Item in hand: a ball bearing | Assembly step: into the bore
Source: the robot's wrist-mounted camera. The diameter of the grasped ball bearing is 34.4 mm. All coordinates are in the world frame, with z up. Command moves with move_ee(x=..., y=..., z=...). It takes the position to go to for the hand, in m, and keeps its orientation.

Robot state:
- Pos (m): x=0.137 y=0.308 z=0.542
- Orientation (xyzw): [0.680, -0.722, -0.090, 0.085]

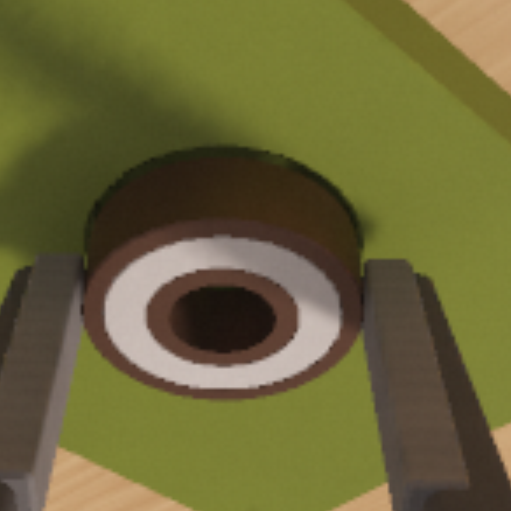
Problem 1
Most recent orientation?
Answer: [0.680, -0.722, -0.090, 0.085]
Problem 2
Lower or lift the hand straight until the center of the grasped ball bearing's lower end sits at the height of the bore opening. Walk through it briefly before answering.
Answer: Now at x=0.137 y=0.308 z=0.542
Move by x=0.000 y=0.000 z=-0.001
x: 0.137 + 0.000 = 0.137
y: 0.308 + 0.000 = 0.308
z: 0.542 - 0.001 = 0.541
Answer: move_ee(x=0.137, y=0.308, z=0.541)
